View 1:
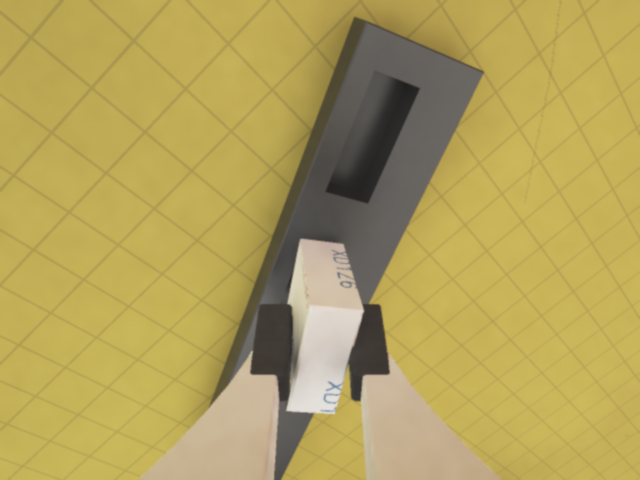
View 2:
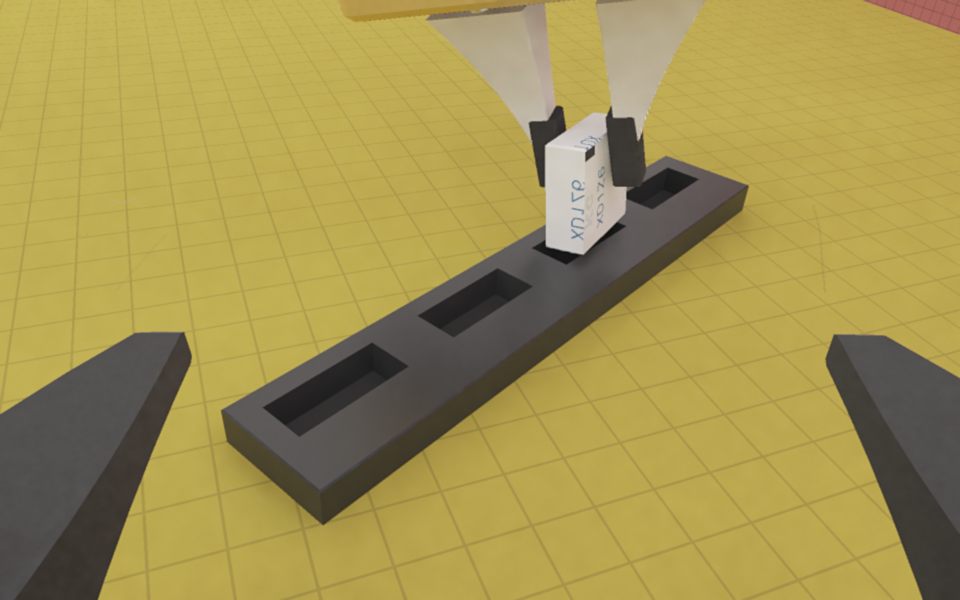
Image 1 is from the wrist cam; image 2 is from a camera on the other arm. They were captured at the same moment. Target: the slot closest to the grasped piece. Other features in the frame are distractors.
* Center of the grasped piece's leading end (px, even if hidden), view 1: (311, 288)
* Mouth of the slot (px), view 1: (306, 293)
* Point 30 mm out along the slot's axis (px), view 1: (330, 364)
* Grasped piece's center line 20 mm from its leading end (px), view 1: (317, 330)
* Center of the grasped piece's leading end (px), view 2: (587, 230)
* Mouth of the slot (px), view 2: (580, 236)
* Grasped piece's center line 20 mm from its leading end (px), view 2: (588, 170)
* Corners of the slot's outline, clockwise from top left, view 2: (531, 248), (592, 211), (626, 226), (566, 264)
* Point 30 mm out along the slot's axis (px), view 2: (593, 148)
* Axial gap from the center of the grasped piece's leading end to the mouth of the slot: 1 mm
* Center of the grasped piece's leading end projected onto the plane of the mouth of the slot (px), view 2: (586, 233)
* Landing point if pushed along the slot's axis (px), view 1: (310, 286)
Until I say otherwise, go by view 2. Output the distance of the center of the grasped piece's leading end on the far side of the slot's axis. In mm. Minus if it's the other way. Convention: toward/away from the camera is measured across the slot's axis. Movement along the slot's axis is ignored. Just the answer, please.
2
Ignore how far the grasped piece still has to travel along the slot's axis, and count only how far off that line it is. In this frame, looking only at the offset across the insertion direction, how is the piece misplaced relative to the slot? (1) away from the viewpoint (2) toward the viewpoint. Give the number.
1
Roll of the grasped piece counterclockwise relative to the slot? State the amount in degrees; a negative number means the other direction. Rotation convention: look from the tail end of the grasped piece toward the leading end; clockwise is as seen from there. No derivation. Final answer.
10
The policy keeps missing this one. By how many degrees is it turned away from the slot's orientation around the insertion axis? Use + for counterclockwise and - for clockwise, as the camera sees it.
10°
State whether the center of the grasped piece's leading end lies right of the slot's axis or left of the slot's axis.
Right
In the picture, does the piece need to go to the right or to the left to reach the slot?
It needs to go to the left.
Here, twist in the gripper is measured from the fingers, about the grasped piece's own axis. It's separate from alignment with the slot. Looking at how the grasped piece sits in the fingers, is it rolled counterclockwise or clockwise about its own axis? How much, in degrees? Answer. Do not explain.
11° clockwise
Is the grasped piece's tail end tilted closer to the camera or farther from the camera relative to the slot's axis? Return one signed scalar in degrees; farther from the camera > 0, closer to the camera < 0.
4
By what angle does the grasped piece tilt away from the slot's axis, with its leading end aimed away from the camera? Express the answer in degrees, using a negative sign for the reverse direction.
-4
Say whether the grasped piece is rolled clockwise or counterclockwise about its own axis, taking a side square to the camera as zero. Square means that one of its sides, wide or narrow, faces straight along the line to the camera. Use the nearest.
Clockwise
